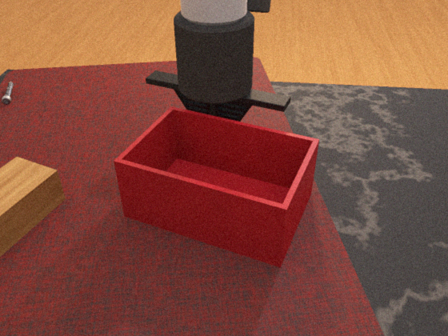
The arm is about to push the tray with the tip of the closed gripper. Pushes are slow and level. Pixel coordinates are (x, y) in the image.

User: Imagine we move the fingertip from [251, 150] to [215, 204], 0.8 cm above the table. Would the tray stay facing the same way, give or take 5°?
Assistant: Yes

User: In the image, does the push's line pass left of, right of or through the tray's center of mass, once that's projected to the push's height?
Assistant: Through it
